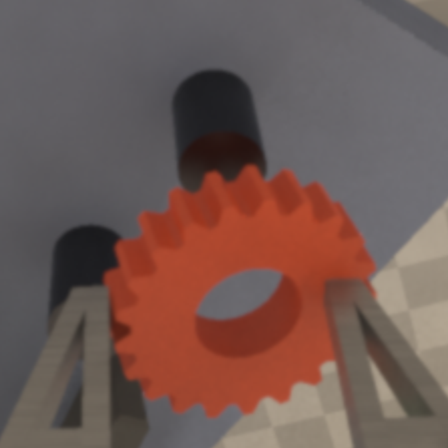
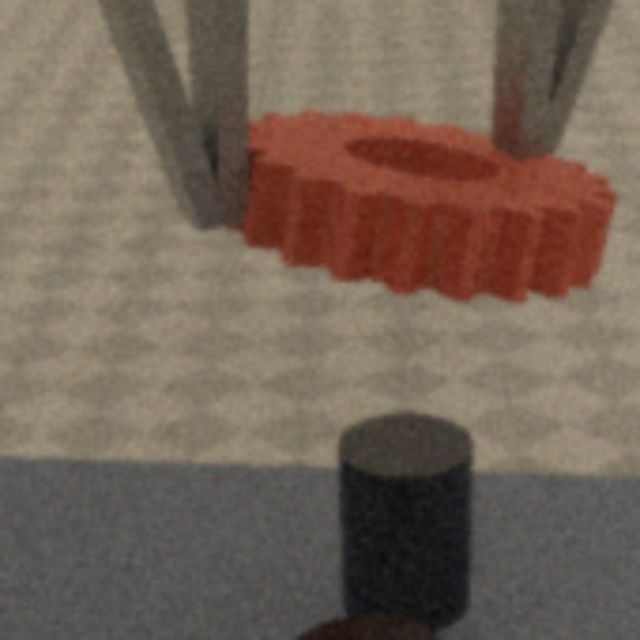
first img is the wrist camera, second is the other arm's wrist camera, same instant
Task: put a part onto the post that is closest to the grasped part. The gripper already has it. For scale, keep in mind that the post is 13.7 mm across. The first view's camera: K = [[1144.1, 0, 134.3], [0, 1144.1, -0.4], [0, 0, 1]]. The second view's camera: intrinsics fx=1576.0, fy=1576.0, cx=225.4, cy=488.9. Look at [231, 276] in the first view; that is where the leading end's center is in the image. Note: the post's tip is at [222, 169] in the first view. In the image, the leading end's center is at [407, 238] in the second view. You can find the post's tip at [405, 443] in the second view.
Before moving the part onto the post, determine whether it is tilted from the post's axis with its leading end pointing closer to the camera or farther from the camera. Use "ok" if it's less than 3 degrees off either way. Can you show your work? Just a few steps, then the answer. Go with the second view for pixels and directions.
If it were straight, the part would be seen about 69° from end-on
It's seen about 75° from end-on
Its back end leans 75 - 69 = 6° farther from the camera, so its leading end points closer to the camera
So: Closer
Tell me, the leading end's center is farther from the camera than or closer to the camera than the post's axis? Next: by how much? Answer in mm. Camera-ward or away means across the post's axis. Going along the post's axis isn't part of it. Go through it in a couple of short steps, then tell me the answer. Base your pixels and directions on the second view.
The second view: leading end at [407, 238], post at [405, 443]
The first view: leading end at [231, 276], post at [222, 169]
Let g be the gap along the axis, d the offset away from the second view's camera, and s the offset to the right in the second view
s ≈ 0.3 mm
In the second view it looks 19.0 mm out along the axis: 0.88 g + 0.47 d = 19.0
In the first view it looks 14.2 mm out along the axis: 0.57 g - 0.65 d + 0.51 s = 14.2
Solving: g = 22.6 mm, d = -1.8 mm
So: 1.8 mm closer
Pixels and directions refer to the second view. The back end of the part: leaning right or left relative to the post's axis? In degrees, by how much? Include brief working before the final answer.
Leading end at [407, 238]
10 mm back along its center line: [427, 131]
If it were straight, that would be at [406, 132]
The difference has a component of 20.3 px right
At about 11.25 px/mm, that's 20.3 / 11.25 = 1.8 mm
Its back end leans asin(1.8 / 10) = 10° that way, so its leading end points left
So: 10 degrees right
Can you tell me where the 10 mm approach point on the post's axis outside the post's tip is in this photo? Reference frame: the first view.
[228, 209]
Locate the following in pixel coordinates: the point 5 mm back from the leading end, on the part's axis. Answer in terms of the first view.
[242, 301]
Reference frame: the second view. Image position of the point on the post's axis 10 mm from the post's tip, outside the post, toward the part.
[404, 353]
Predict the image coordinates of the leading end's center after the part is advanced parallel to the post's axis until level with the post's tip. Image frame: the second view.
[408, 452]
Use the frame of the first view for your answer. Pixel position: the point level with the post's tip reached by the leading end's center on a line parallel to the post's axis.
[217, 179]
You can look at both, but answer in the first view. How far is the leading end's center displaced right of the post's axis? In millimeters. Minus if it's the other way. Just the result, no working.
-0.9
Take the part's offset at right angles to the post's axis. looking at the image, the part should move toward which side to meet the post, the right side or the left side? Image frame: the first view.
the right side
